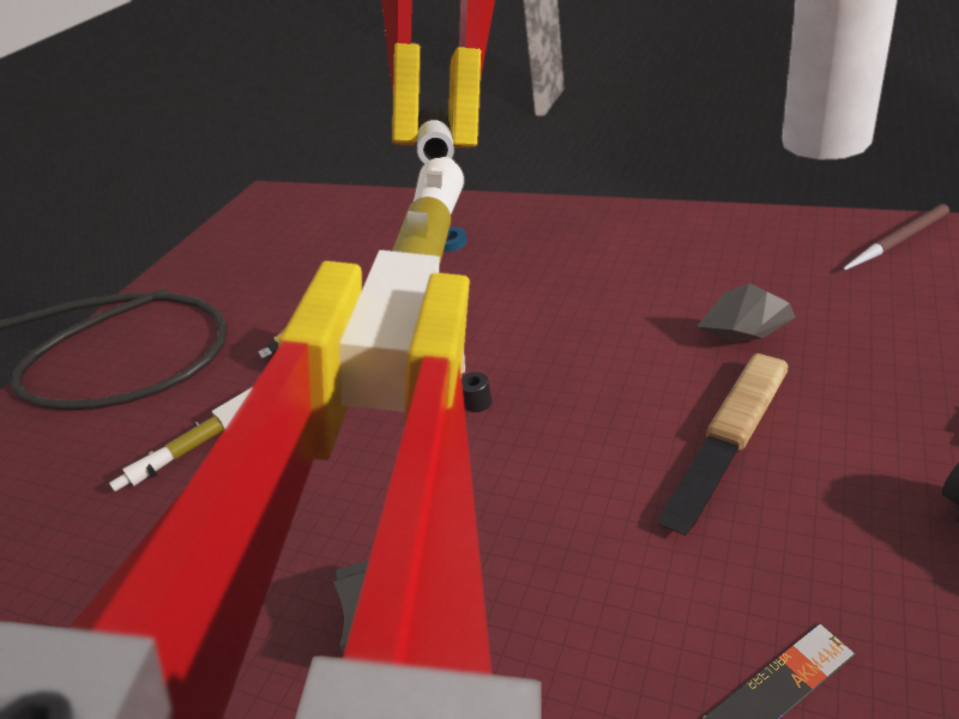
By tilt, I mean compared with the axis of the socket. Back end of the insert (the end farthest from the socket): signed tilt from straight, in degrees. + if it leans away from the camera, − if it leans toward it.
-2°
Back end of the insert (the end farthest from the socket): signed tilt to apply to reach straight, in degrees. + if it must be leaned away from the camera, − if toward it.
2°
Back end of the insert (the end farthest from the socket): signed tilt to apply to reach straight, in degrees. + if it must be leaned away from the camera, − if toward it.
2°
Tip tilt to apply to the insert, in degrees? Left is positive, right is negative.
+9°
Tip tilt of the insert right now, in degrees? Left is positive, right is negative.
-9°
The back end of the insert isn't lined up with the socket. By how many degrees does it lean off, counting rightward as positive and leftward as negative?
-9°
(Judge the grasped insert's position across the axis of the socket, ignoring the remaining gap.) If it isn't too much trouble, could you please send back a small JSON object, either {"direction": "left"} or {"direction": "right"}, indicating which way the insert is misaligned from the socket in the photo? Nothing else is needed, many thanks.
{"direction": "right"}
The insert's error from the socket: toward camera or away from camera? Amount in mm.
Away from camera, 3.6 mm.
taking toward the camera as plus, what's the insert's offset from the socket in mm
-3.6 mm
